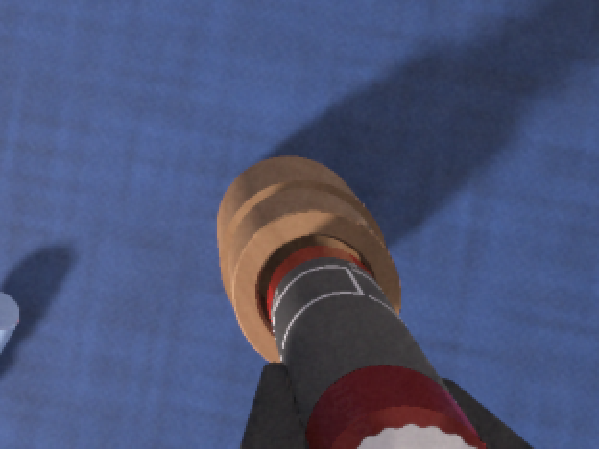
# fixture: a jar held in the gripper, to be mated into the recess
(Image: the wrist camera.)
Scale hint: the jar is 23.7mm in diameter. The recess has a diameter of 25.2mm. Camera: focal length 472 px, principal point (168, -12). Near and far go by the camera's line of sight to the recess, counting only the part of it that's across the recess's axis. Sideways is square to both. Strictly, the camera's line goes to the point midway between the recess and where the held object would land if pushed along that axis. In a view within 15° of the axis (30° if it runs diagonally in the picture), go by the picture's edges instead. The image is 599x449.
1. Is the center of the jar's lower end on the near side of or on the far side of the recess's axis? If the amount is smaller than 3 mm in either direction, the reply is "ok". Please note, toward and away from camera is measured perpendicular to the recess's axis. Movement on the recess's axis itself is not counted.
ok
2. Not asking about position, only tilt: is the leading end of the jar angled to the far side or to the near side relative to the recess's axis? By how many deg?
1 degree to the far side
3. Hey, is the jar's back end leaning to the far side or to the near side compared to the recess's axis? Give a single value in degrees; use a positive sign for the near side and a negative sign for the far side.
1
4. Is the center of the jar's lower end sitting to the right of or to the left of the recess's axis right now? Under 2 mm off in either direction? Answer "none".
none
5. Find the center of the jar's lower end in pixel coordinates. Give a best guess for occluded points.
(320, 296)
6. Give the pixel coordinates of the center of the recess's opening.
(316, 294)
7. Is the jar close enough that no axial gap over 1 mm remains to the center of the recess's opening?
yes
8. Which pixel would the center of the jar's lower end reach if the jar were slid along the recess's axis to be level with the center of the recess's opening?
(319, 294)
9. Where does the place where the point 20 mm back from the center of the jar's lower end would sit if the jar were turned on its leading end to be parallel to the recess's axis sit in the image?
(350, 367)
